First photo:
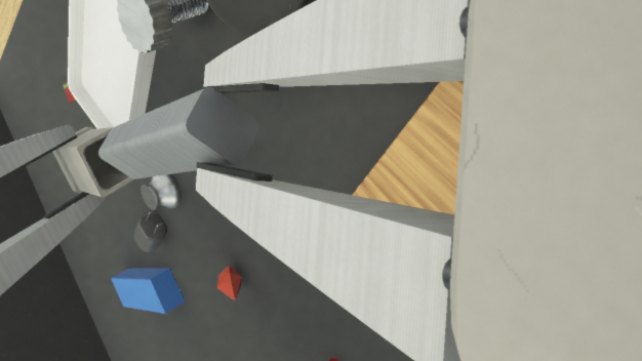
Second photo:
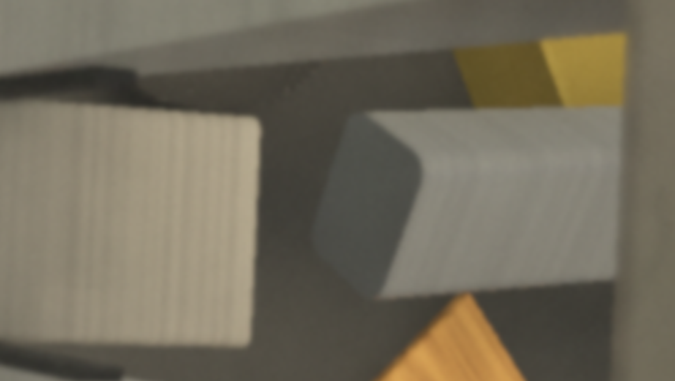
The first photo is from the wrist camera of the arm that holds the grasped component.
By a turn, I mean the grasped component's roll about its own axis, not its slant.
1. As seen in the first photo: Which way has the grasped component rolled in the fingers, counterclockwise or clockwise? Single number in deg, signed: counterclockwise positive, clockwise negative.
-29

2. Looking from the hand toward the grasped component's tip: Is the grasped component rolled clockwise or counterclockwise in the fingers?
clockwise

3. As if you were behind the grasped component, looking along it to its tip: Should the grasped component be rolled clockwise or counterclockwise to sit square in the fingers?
counterclockwise

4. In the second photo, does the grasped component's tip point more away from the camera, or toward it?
toward
